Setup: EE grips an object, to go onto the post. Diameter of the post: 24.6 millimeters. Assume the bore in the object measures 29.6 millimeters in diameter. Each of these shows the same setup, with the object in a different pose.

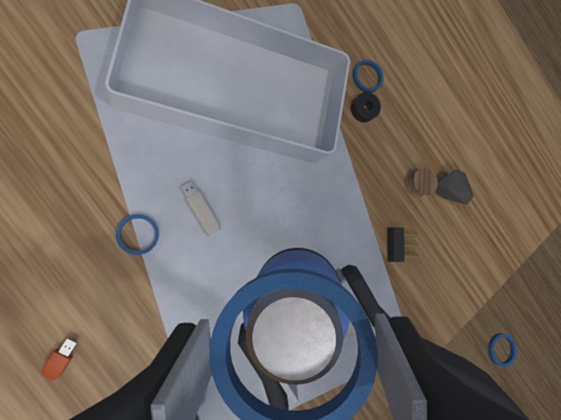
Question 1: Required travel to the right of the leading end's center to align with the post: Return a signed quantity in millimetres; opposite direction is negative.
0.0

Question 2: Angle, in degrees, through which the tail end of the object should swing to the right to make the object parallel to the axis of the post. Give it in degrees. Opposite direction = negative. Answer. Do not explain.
0
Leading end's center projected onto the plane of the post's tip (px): (293, 338)

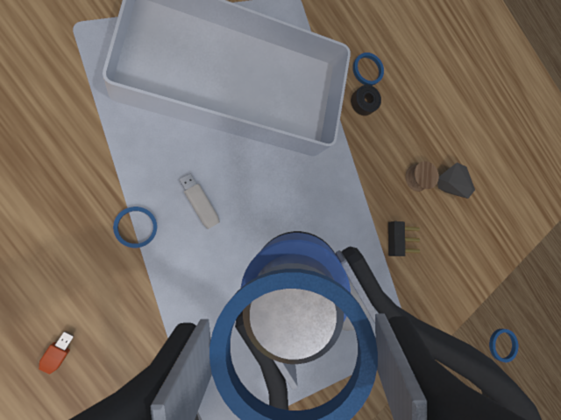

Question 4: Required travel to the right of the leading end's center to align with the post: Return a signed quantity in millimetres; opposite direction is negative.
-0.8

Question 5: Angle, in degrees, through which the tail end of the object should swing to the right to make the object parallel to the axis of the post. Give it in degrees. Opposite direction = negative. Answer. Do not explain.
0
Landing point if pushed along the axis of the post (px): (293, 344)

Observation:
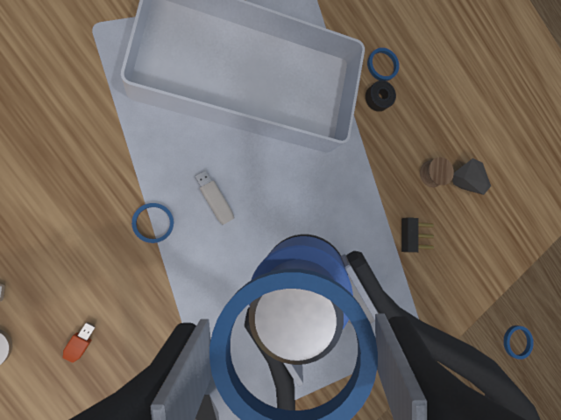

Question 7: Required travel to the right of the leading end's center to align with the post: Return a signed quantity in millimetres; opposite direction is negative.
-0.8

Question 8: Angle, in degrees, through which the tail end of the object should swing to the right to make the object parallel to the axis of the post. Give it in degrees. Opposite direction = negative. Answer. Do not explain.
-2
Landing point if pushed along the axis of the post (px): (295, 334)

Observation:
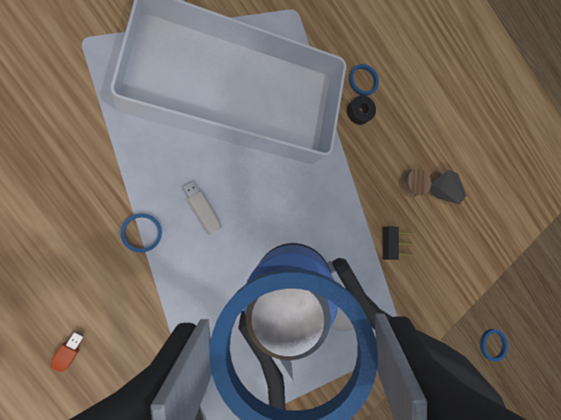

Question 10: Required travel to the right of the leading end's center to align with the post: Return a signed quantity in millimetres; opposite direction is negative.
-2.2

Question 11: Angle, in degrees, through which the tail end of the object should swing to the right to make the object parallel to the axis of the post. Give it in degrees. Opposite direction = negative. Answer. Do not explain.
0
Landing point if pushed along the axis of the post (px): (295, 321)

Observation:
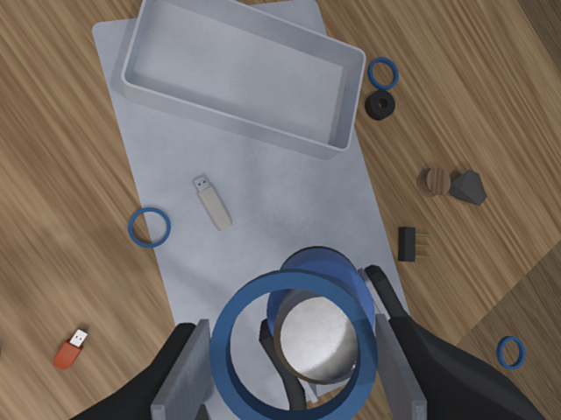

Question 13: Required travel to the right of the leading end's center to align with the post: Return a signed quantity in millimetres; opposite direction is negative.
6.9

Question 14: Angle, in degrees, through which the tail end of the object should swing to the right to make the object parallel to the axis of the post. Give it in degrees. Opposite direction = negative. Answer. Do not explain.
-1
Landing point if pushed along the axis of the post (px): (294, 339)

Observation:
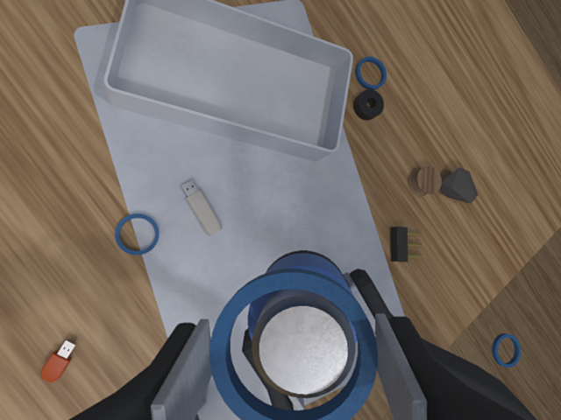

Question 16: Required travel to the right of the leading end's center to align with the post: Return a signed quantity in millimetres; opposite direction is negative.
2.3

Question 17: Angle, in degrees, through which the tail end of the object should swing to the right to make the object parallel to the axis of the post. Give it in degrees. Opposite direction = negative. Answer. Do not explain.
0
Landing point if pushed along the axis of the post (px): (293, 346)

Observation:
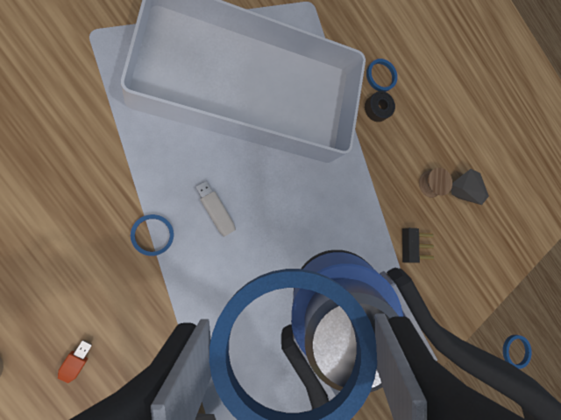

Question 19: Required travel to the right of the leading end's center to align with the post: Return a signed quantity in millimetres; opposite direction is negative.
14.9

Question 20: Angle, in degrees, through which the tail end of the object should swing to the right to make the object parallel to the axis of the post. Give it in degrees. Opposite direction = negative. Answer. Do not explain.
-4
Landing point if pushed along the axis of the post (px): (292, 344)

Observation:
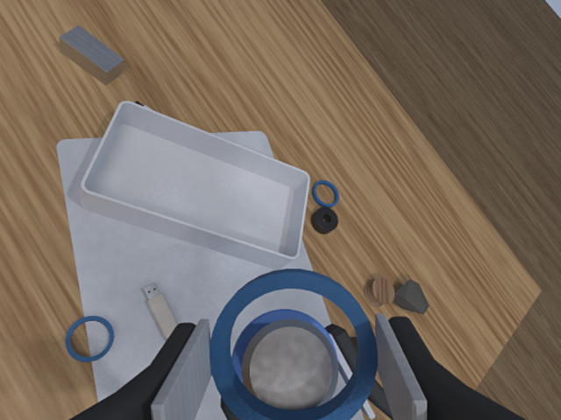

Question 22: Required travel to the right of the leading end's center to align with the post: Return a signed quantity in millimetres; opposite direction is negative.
0.1

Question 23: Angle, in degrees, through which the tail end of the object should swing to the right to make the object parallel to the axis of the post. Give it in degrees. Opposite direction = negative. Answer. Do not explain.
7
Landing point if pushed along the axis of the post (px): (290, 346)
